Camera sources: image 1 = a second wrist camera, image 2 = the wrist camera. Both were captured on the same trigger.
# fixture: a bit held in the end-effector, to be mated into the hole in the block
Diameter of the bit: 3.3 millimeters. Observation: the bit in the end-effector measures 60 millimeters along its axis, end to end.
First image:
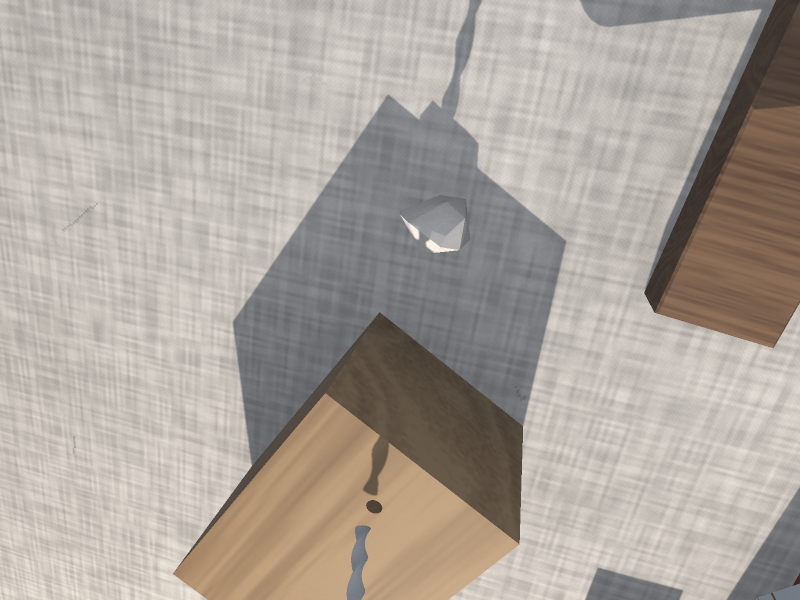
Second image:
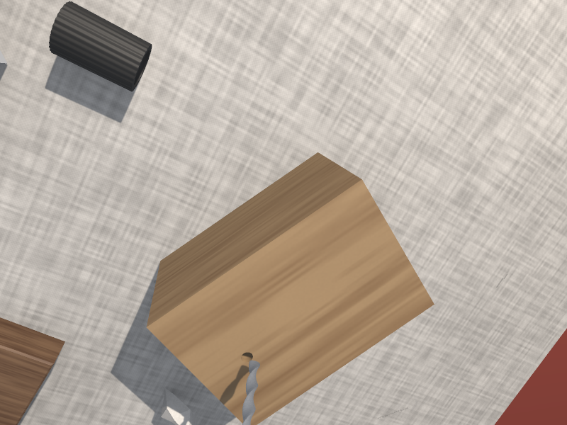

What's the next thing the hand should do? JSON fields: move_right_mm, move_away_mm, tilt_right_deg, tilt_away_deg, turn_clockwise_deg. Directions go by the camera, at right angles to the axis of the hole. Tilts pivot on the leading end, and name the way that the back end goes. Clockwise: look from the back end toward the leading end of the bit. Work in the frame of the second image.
{"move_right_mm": -1.9, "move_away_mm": 1.0, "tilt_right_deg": 12, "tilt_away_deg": 2, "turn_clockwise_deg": 0}
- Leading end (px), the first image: (362, 528)
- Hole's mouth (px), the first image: (374, 506)
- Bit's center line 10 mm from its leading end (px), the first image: (358, 564)
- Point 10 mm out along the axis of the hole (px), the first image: (360, 542)
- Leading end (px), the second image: (254, 362)
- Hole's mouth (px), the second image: (247, 357)
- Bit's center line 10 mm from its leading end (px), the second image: (251, 388)
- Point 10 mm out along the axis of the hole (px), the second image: (251, 380)
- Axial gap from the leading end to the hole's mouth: 5 mm
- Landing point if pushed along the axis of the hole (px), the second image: (252, 352)
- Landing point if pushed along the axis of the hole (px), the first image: (368, 512)
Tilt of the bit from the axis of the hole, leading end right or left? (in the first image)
Left
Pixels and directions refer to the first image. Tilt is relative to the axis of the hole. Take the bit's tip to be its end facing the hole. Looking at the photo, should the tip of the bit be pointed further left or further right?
It should be pointed further right.
